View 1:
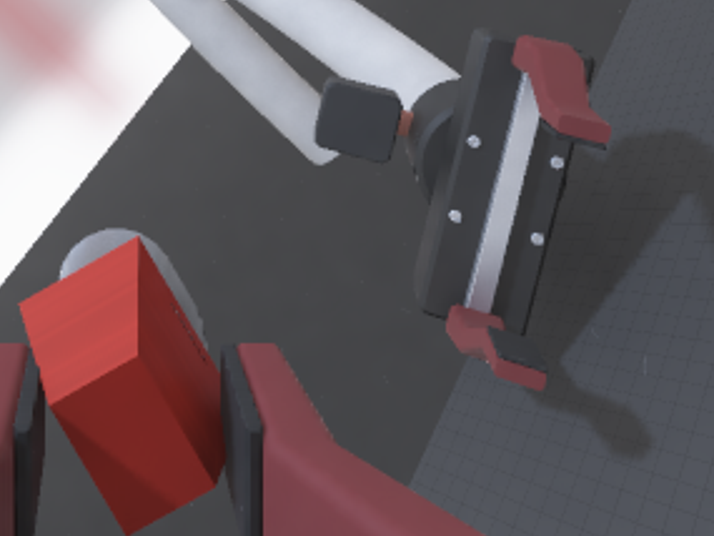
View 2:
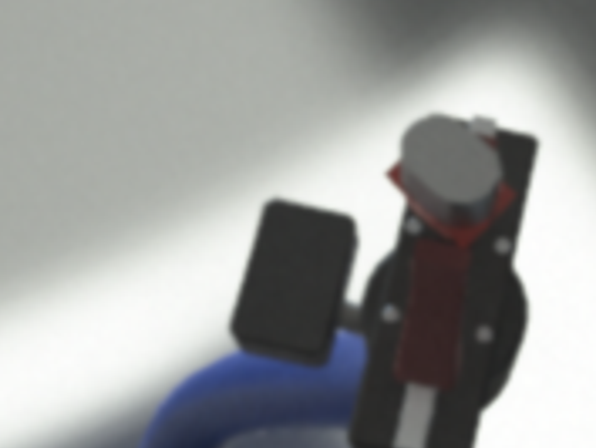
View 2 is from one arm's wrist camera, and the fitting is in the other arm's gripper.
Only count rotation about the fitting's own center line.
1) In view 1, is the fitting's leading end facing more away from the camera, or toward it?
away
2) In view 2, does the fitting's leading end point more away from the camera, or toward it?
toward
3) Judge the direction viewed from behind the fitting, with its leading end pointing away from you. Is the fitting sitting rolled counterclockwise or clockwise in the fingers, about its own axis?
counterclockwise
